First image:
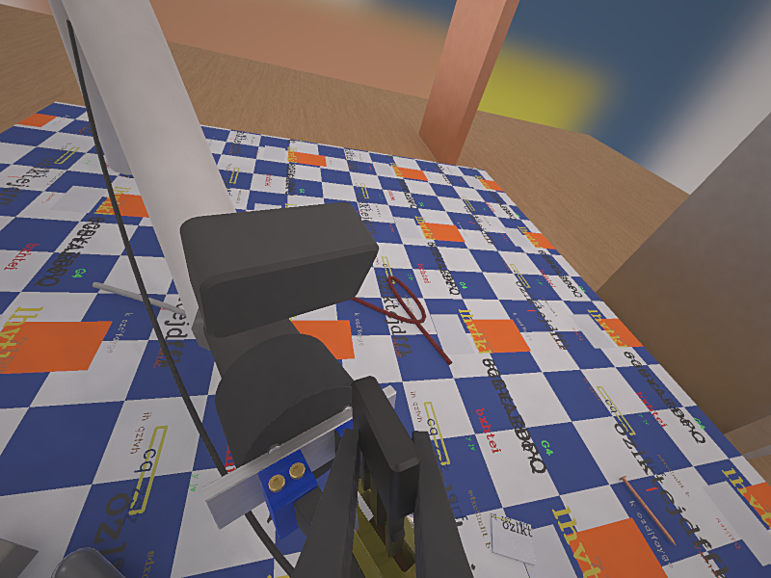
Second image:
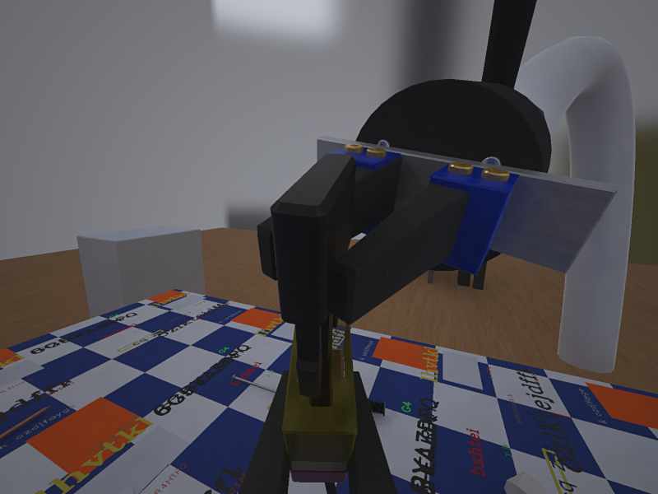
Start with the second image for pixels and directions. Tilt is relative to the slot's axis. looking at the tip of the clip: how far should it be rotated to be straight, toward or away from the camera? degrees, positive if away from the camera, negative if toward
+5°
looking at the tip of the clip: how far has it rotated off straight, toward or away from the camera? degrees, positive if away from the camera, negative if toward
-5°
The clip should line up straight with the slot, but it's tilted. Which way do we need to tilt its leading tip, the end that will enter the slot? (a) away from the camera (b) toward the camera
a
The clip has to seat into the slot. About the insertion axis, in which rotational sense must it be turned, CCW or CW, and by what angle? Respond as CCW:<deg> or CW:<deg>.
CCW:13
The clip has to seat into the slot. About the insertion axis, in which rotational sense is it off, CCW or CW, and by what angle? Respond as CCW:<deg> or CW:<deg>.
CW:13
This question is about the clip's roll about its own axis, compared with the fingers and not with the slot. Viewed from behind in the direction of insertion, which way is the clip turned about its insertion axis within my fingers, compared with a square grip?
Anticlockwise
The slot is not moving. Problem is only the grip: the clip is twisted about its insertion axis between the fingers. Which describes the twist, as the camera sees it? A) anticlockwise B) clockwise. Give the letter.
A
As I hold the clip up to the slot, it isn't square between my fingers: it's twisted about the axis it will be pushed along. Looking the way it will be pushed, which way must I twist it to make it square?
Clockwise
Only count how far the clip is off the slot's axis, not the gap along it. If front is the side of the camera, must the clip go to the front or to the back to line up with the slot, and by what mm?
To the back, 1.9 mm.
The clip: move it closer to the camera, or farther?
Farther
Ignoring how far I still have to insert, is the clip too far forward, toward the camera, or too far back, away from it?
It's too far forward.
